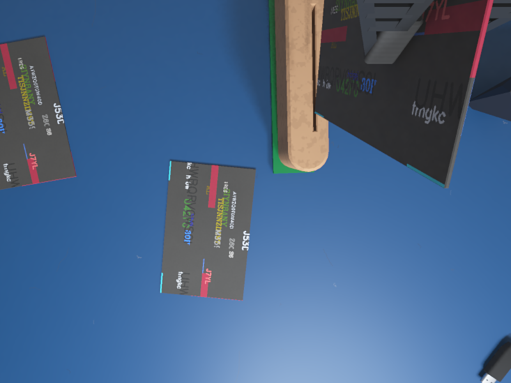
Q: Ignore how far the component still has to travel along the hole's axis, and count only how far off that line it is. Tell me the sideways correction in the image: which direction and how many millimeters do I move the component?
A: Right, 1.7 mm

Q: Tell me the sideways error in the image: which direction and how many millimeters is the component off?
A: Left, 1.7 mm

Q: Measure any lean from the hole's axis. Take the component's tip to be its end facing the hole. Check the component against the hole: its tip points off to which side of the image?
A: Left

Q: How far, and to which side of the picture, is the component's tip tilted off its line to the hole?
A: 6° to the left

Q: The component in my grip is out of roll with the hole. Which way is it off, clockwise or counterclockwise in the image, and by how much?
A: Clockwise, by 2°.

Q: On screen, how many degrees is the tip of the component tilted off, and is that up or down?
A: 16°, up

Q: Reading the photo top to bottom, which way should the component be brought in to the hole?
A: Toward the bottom

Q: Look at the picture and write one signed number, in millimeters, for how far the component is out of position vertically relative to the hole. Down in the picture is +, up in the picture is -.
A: -4.7 mm
